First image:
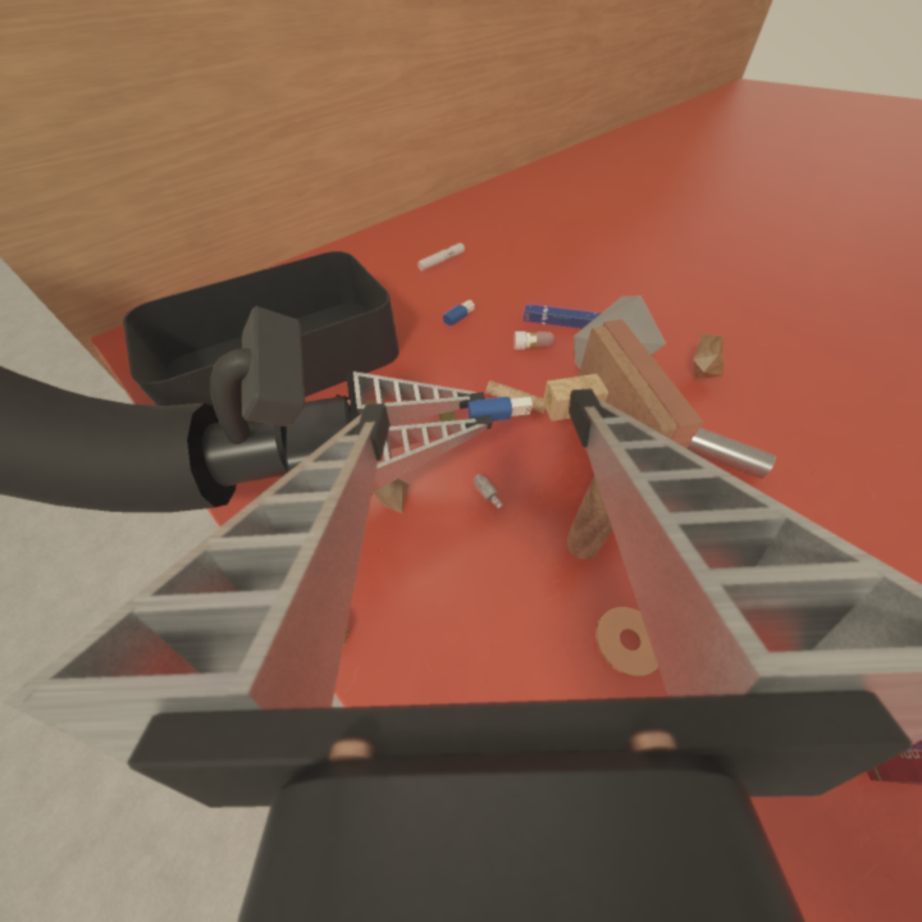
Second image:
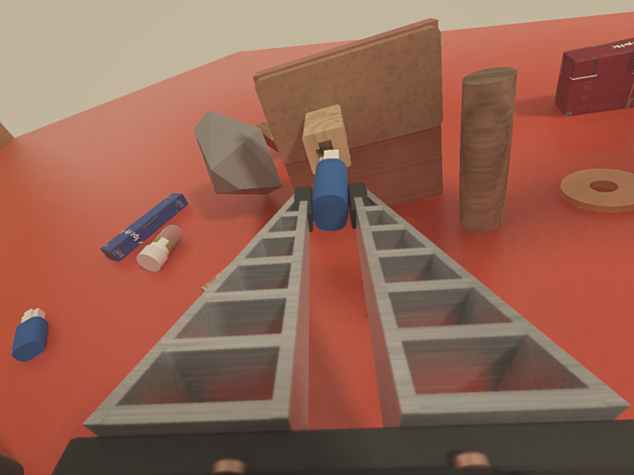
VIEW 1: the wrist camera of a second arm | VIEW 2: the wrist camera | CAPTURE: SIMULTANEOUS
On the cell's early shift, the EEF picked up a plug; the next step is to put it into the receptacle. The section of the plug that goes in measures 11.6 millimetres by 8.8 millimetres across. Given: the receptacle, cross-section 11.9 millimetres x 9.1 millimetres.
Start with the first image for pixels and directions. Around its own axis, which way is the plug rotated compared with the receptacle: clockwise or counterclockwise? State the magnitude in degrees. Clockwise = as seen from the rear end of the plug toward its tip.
11° clockwise
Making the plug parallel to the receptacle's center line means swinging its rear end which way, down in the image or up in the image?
down
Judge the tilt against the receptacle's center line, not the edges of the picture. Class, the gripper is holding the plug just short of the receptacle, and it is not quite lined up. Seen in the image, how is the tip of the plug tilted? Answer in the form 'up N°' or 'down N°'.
down 2°
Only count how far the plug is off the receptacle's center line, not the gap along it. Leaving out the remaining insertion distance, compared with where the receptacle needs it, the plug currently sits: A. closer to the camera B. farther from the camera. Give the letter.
A
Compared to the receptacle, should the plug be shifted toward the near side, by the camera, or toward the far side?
Toward the far side, 2.8 mm.
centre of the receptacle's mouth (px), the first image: (549, 401)
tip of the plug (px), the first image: (530, 405)
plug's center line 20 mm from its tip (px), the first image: (503, 408)
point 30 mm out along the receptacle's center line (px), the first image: (510, 407)
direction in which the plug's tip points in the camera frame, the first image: [0.99, -0.13, 0.09]
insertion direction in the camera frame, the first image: [0.98, -0.17, 0.10]
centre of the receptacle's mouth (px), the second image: (327, 151)
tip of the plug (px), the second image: (332, 161)
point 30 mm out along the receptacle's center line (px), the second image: (328, 179)
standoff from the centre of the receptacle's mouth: 1.58 cm
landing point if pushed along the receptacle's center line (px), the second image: (331, 148)
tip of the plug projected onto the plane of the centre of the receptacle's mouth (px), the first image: (551, 402)
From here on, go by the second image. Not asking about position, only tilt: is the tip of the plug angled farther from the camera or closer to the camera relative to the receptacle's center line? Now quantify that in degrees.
0°
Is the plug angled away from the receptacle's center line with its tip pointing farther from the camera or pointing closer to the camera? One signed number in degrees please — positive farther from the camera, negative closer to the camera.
0
